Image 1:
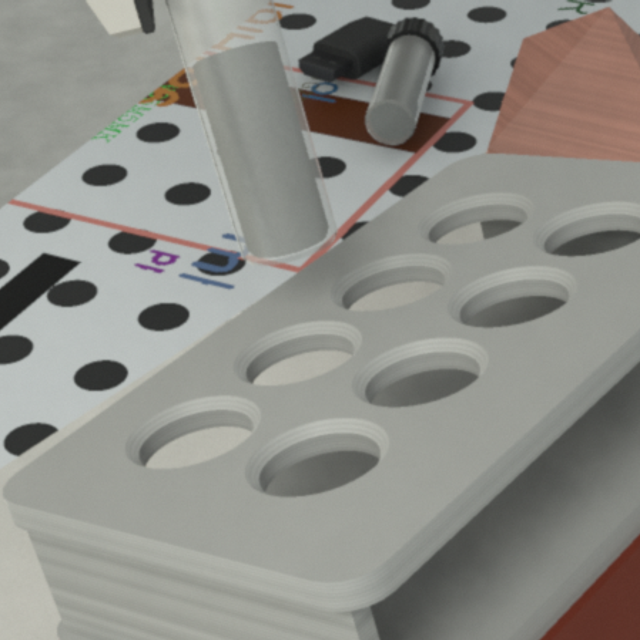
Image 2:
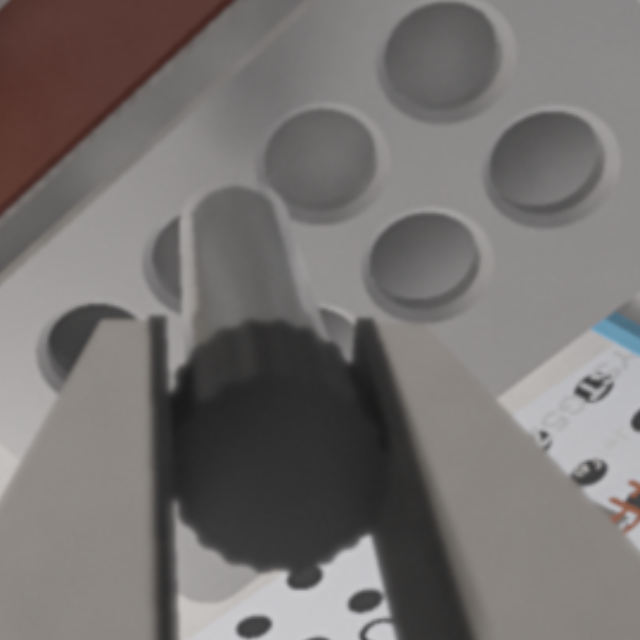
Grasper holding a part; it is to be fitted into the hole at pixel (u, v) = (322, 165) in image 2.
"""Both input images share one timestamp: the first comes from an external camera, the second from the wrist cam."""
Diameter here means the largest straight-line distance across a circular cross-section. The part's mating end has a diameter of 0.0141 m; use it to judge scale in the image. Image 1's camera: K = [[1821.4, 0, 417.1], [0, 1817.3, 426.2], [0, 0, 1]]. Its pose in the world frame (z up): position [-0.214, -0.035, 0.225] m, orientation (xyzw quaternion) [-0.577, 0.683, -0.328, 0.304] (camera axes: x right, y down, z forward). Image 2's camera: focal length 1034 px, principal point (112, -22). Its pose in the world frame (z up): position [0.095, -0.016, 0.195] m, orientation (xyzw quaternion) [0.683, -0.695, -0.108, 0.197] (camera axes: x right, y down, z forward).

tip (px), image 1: (291, 249)
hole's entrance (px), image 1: (391, 281)
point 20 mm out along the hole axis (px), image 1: (359, 156)
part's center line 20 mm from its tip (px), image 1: (252, 114)
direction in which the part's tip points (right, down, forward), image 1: [0.25, 0.90, 0.36]
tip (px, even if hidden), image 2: (234, 225)
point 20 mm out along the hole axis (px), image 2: (349, 240)
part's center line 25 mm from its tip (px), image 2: (250, 317)
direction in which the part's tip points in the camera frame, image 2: [0.05, -0.15, 0.99]
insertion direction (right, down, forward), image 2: [0.03, -0.27, 0.96]
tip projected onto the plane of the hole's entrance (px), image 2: (228, 188)
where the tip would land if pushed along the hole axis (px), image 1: (309, 313)
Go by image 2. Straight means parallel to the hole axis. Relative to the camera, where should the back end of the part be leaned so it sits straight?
Away from the camera
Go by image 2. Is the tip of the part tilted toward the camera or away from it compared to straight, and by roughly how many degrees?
Away from the camera, 7°
